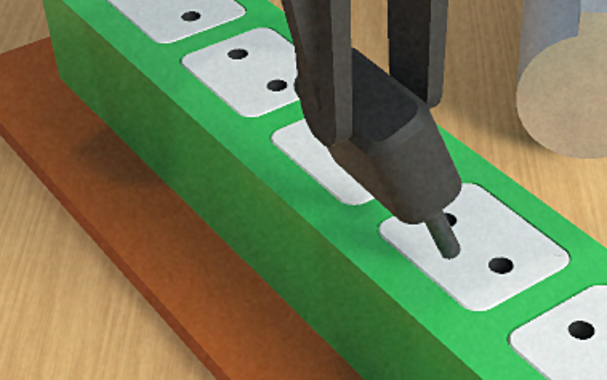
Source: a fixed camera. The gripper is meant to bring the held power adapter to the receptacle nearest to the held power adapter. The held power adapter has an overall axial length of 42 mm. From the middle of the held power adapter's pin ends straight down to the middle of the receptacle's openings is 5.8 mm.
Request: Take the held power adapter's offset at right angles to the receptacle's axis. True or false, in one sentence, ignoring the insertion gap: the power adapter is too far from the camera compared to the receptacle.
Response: False, it is not too far from the camera.

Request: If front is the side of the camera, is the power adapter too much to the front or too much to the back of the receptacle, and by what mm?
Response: Too much to the front, 3.1 mm.

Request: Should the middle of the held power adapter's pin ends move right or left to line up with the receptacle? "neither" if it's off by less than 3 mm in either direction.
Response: Right

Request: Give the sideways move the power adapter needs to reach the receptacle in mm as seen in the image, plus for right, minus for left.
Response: +10.0 mm

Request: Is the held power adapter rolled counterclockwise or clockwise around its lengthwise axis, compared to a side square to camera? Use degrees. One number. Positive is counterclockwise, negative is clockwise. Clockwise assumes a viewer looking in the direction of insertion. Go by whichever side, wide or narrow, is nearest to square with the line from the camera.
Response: 15

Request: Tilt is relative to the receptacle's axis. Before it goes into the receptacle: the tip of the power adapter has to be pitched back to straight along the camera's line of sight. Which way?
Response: Toward the lens

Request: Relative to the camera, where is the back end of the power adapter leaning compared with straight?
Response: Toward the camera

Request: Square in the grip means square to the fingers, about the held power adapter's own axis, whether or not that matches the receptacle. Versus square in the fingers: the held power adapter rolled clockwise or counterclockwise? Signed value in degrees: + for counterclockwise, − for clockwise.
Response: -1

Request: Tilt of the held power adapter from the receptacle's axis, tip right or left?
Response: Right

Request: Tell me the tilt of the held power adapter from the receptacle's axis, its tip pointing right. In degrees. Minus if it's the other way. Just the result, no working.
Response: 19

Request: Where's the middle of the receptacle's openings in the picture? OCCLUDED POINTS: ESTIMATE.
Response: (472, 242)

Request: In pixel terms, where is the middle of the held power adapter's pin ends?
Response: (426, 229)

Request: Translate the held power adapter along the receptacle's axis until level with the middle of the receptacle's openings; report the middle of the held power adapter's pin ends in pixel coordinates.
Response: (425, 250)
